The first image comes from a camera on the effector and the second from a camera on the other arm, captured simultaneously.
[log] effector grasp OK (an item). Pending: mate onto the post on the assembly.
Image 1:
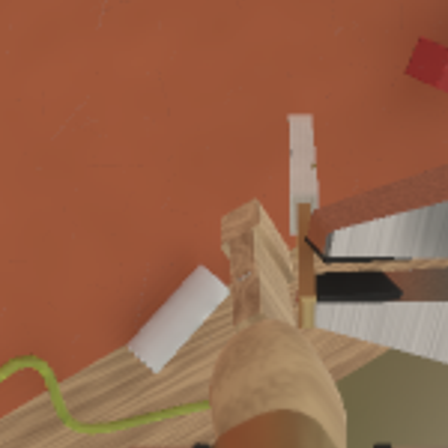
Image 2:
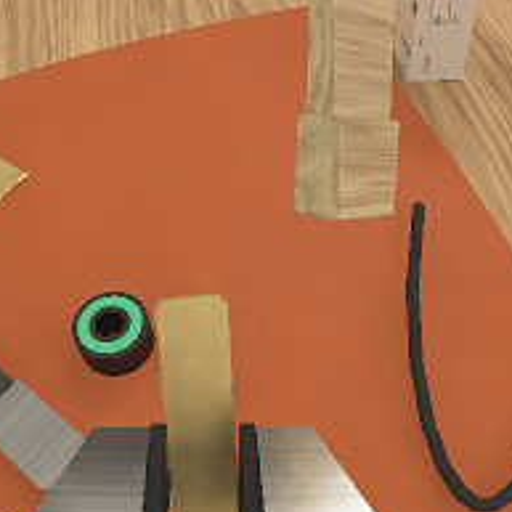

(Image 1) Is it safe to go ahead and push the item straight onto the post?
No. Tilt the item's back end 5° left and 4° away from the camera, pivoting on its leading end. Turn it 29° clockwise, as seen from its back end. Shift the item 11.6 mm right and 24.7 mm away from the camera. Then slide it straight on.
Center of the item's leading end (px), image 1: x=254, y=233
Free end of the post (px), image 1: x=307, y=315
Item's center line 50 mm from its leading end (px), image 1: x=272, y=369
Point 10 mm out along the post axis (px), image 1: x=308, y=340
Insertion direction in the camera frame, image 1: [0.03, -0.60, 0.80]
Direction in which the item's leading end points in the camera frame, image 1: [-0.07, -0.53, 0.84]
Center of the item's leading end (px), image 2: x=344, y=214
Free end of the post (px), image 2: x=189, y=296
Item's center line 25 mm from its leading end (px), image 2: x=352, y=43
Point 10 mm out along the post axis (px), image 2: x=183, y=215
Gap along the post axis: 7.9 mm
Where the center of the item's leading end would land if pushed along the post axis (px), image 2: x=346, y=268
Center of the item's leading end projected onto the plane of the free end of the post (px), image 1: x=256, y=216

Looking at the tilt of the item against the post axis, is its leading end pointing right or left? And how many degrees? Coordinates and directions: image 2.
Left, 6°

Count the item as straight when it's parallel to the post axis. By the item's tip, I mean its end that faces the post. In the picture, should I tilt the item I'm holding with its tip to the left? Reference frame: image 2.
No
